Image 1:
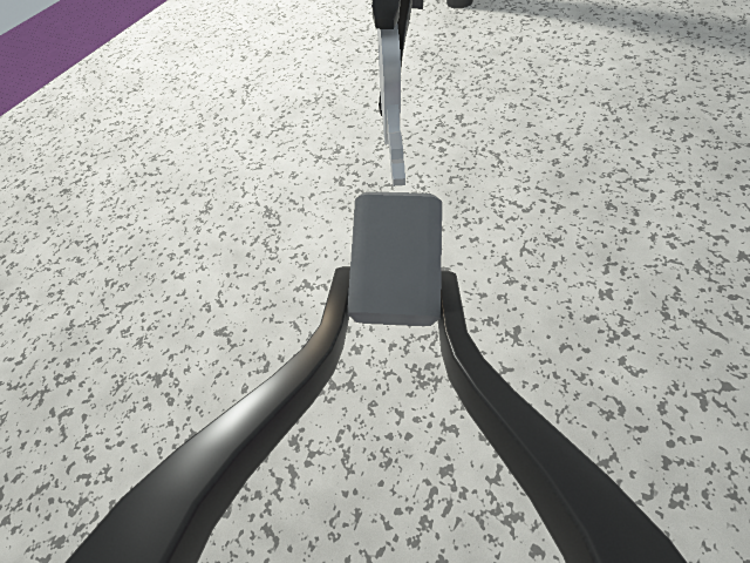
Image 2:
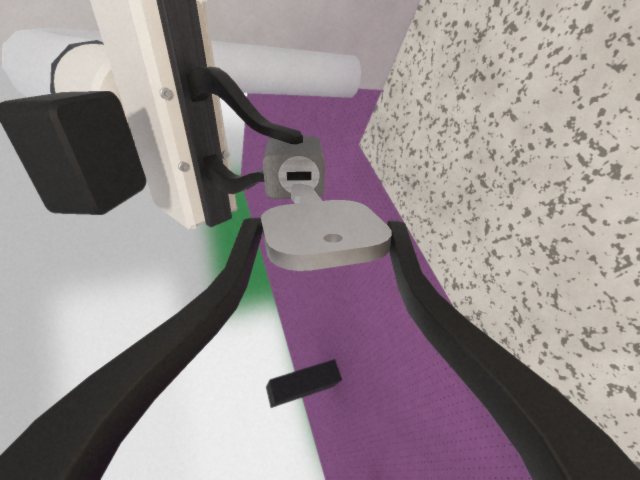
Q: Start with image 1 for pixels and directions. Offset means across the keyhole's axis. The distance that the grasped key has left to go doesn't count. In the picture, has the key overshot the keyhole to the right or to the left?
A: It has overshot to the right.

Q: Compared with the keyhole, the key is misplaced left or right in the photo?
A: Right

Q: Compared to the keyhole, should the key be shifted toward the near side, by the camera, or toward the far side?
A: Toward the far side, 0.8 mm.

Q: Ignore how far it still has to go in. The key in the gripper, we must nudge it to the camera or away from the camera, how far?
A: Away from the camera, 0.8 mm.

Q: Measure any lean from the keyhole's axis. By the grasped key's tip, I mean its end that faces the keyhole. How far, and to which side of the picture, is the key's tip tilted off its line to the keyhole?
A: 7° to the right

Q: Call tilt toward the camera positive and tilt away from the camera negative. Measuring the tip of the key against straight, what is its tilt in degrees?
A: +11°

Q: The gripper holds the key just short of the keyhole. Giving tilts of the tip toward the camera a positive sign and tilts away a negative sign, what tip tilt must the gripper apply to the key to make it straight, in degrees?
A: -11°
